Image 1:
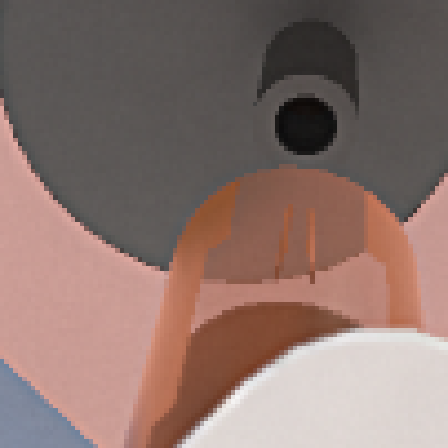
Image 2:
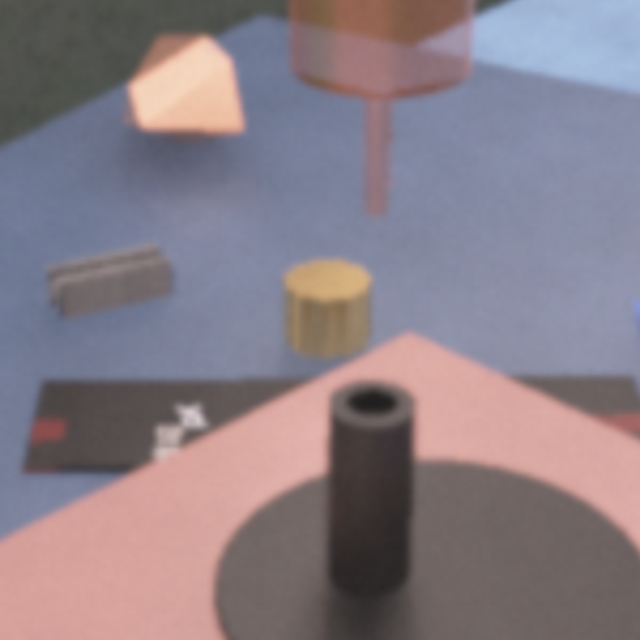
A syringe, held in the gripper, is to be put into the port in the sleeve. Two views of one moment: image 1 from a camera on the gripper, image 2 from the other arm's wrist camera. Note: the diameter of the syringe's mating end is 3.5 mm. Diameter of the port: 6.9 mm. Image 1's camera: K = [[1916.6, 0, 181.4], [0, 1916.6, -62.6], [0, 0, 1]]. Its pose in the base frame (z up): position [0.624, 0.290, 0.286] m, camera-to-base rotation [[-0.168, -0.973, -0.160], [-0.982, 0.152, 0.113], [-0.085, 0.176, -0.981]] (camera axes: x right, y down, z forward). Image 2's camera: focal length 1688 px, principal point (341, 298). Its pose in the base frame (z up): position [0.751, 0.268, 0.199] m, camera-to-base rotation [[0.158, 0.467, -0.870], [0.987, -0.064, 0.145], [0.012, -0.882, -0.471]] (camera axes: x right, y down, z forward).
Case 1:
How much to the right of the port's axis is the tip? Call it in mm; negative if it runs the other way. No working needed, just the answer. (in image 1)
+0.1

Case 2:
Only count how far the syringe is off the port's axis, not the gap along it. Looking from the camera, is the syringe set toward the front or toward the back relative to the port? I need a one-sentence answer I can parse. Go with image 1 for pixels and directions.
It is set toward the back.

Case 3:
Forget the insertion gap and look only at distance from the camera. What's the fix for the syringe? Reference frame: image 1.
Move it toward the camera.

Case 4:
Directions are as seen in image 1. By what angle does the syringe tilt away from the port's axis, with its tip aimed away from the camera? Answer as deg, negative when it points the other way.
0

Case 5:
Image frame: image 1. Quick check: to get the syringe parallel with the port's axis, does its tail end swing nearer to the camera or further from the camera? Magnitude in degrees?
0°

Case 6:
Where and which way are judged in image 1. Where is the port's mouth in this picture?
(305, 125)

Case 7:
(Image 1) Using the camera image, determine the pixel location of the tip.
(299, 216)

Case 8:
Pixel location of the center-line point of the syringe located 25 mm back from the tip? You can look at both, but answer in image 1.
(292, 312)

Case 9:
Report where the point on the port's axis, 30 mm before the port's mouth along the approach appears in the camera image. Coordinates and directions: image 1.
(298, 213)

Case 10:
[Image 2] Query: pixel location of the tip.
(376, 211)

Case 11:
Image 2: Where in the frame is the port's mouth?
(372, 402)

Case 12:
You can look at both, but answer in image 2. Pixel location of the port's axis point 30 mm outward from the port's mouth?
(377, 190)

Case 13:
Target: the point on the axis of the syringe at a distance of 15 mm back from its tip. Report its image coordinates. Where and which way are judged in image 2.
(379, 96)

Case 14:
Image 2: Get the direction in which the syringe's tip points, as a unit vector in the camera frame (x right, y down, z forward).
[-0.01, 0.88, 0.47]

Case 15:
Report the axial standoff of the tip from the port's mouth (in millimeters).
26.5

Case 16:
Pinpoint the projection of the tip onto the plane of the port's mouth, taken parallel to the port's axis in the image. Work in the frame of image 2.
(372, 396)

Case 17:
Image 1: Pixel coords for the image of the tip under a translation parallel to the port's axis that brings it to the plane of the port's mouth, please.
(305, 138)
